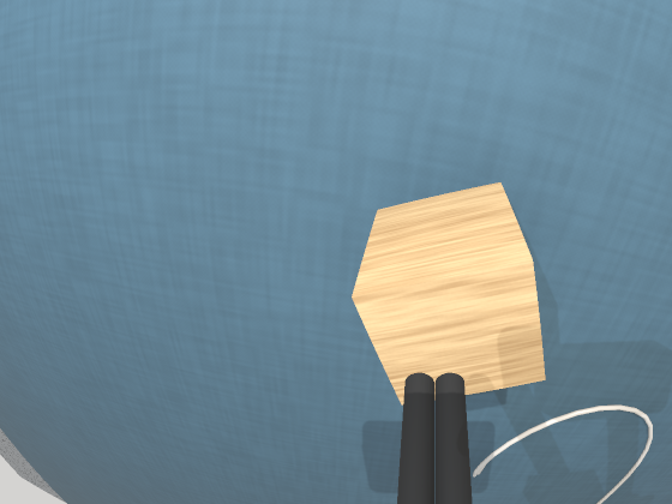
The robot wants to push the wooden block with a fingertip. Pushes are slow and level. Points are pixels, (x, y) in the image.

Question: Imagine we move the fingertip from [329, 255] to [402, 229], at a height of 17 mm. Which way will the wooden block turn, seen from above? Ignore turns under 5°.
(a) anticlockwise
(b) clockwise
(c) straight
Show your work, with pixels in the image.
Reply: In the image, it goes mostly right.
The center of mass is at [454, 287]. Projected to the push's height, it's at [453, 270].
The push's line passes above the center of mass.
Pushing right, above the center of mass, turns it clockwise.
Answer: b
